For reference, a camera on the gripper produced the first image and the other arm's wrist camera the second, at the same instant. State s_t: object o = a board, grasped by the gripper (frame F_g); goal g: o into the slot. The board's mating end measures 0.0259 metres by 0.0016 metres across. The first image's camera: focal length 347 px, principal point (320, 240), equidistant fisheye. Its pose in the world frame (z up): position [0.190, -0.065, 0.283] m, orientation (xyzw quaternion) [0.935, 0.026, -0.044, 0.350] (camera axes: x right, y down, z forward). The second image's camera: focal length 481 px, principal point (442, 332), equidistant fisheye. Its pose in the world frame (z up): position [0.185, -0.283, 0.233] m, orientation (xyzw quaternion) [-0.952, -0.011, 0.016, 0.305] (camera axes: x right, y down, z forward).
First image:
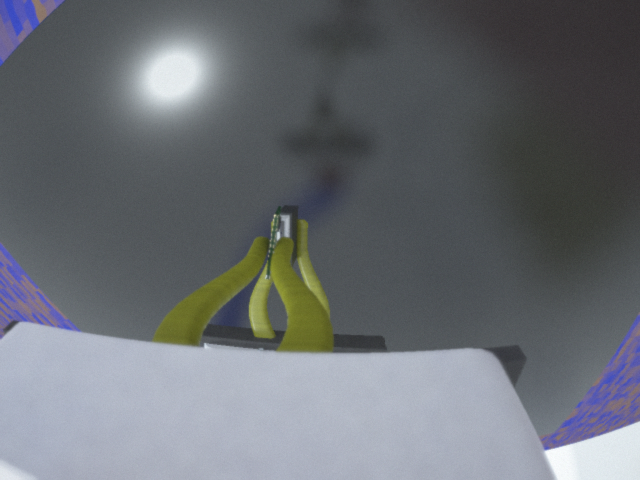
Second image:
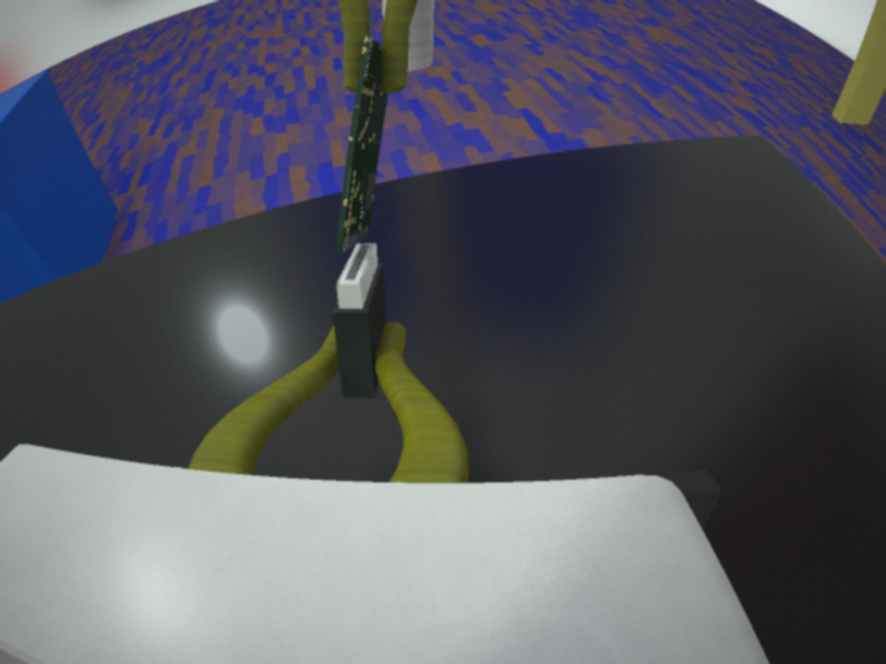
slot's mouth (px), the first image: (282, 244)
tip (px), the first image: (276, 229)
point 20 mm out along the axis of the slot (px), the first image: (275, 254)
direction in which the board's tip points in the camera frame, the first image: [-0.09, -0.16, 0.98]
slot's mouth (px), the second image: (358, 260)
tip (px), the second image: (353, 244)
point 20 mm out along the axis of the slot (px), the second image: (353, 188)
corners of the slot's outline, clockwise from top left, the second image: (361, 245), (370, 245), (354, 279), (344, 279)
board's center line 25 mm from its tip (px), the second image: (364, 157)
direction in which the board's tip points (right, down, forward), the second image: [-0.16, 0.91, 0.38]
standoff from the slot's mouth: 1.8 mm
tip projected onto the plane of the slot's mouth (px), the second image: (353, 250)
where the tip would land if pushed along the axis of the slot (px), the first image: (277, 228)
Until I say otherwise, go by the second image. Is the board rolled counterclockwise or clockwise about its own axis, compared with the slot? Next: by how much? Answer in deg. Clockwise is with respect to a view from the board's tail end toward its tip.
8° clockwise
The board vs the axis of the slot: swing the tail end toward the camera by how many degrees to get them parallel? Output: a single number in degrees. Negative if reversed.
4
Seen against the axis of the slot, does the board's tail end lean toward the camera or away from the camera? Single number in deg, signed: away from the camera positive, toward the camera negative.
4
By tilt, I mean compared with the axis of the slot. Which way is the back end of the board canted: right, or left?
It's canted right.
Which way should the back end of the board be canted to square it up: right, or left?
It should be canted left.
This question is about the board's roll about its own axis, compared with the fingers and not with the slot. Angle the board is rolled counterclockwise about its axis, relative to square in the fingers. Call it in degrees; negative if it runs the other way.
-9
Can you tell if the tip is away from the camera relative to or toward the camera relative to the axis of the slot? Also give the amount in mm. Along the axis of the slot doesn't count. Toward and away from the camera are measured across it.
9.2 mm away
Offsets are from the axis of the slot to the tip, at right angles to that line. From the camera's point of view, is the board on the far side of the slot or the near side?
The far side
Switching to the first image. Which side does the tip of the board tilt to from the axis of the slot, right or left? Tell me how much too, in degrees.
9° left
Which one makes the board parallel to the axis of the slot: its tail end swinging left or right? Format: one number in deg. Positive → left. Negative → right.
9
